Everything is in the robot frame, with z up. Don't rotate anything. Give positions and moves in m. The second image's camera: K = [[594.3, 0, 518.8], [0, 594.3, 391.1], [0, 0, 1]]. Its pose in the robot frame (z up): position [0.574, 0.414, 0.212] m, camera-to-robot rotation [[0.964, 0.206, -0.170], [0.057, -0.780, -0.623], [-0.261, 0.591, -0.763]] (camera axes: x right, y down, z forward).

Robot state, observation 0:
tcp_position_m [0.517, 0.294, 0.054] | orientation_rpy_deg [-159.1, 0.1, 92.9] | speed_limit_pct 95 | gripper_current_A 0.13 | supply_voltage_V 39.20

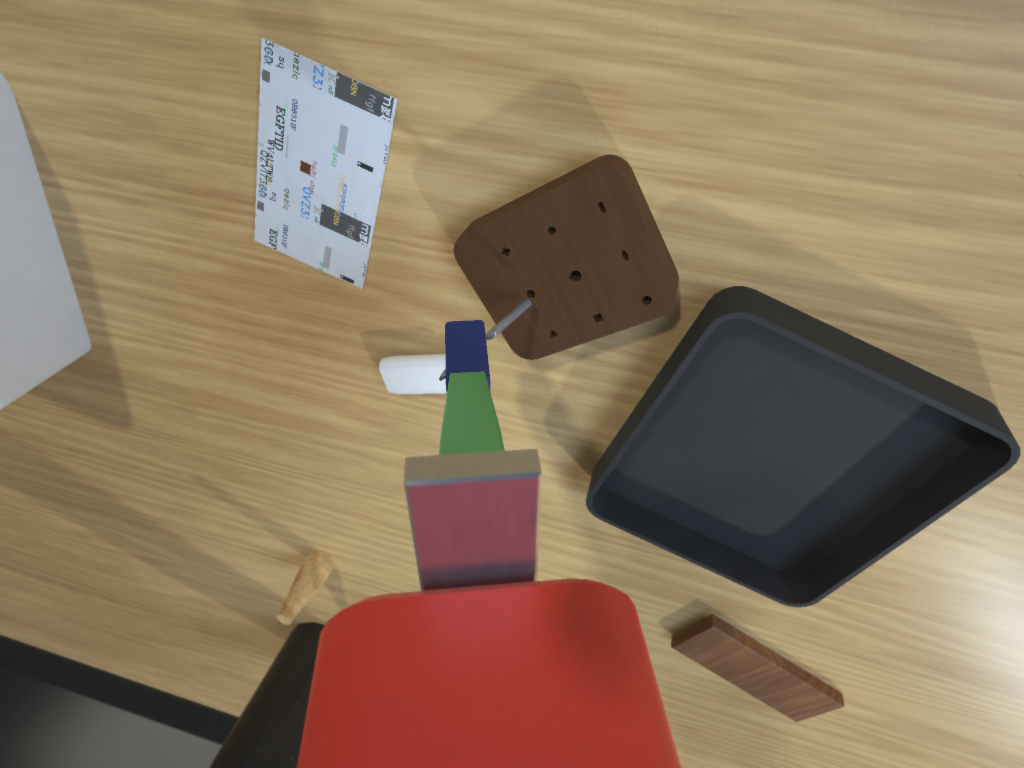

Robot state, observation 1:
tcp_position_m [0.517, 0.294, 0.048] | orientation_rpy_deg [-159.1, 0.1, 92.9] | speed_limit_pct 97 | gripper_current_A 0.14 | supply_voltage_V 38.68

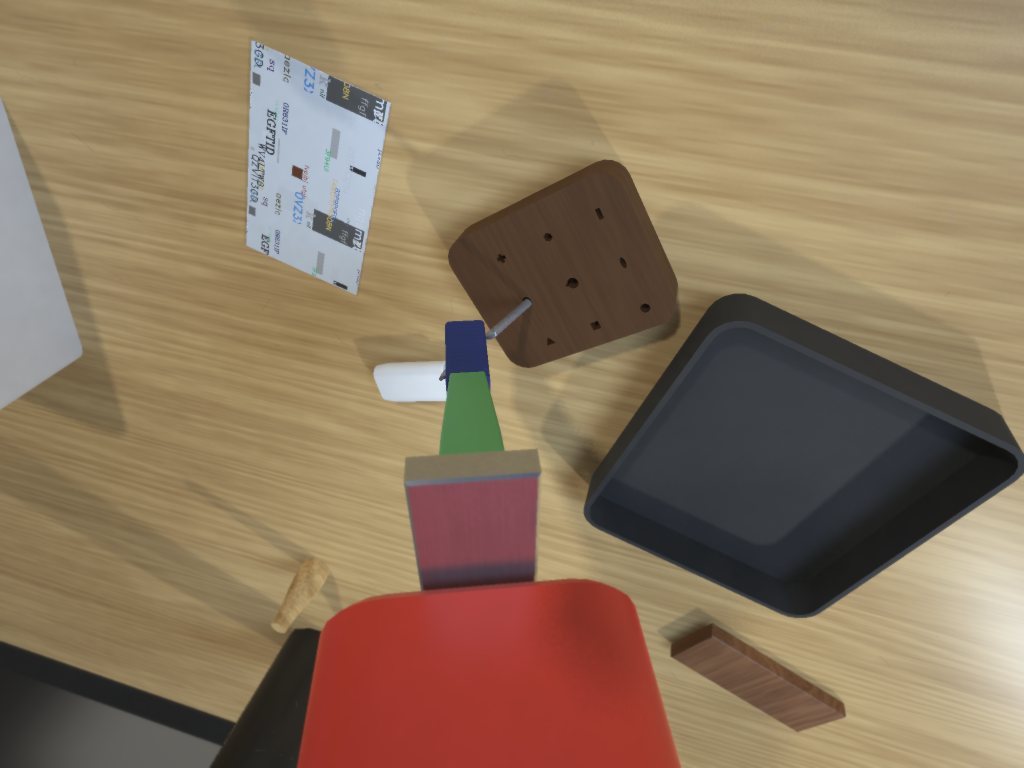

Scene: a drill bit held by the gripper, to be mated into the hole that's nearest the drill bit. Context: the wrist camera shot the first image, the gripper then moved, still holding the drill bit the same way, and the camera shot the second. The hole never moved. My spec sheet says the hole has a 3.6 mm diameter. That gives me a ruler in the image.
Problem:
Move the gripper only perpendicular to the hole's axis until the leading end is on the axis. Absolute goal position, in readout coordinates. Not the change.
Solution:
[0.516, 0.294, 0.048]

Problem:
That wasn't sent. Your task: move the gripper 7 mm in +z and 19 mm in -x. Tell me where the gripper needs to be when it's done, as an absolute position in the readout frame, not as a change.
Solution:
[0.498, 0.294, 0.055]

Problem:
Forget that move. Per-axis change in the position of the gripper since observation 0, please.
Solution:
[0.000, 0.000, -0.006]
